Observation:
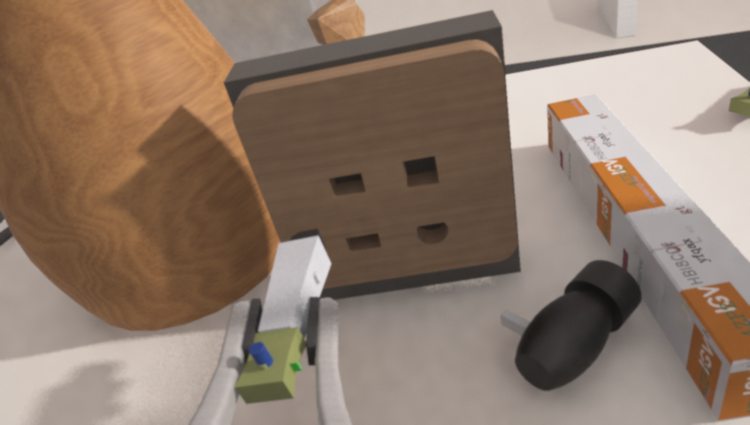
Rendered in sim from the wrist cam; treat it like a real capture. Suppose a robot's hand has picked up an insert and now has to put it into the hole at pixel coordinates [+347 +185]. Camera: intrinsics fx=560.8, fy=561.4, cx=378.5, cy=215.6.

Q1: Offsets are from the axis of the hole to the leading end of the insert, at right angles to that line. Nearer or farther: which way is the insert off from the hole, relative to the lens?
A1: Farther
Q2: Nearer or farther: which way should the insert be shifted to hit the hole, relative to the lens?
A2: Nearer
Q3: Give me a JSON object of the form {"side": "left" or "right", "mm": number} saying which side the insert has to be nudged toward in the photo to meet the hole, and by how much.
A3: {"side": "right", "mm": 7.8}
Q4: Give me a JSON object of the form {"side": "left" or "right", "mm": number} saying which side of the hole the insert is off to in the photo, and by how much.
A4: {"side": "left", "mm": 7.8}
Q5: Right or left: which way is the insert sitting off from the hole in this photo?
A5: left
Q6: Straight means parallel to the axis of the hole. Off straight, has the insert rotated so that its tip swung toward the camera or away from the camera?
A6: Toward the camera
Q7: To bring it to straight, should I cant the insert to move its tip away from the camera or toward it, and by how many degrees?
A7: Tip away from the camera, 2°
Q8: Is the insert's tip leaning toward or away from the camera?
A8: It's leaning toward the camera.
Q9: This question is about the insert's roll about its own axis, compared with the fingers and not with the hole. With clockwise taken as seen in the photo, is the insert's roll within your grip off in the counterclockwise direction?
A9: Yes
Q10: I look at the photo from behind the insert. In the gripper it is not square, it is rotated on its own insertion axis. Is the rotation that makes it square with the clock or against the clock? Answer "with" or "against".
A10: with
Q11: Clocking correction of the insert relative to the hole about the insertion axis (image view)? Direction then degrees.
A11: CW 6 deg
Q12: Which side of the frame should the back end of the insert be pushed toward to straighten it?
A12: Right
